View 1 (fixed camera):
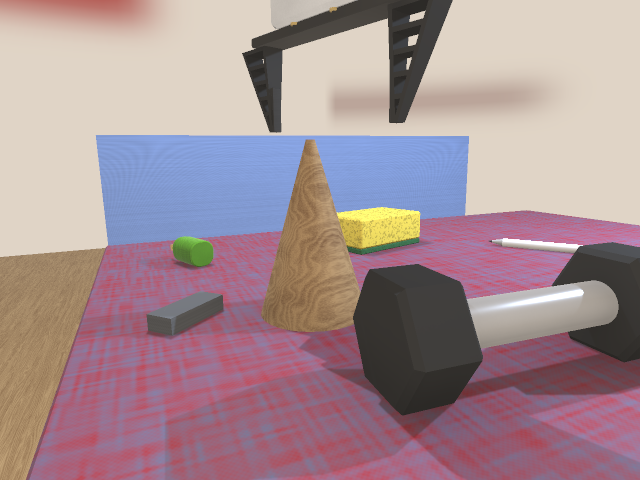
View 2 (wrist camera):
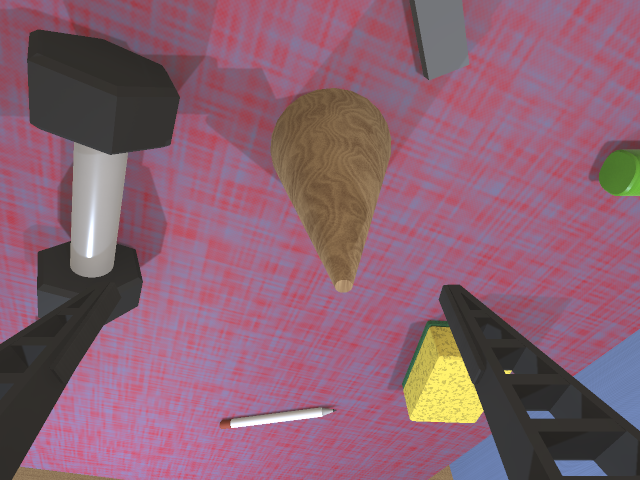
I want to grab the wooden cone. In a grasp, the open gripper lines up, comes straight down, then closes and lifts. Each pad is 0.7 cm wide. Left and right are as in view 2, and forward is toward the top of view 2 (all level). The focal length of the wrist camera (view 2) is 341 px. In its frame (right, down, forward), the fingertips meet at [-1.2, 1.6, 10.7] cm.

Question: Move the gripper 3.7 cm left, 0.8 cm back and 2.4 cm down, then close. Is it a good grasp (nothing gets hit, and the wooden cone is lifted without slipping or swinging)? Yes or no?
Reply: No
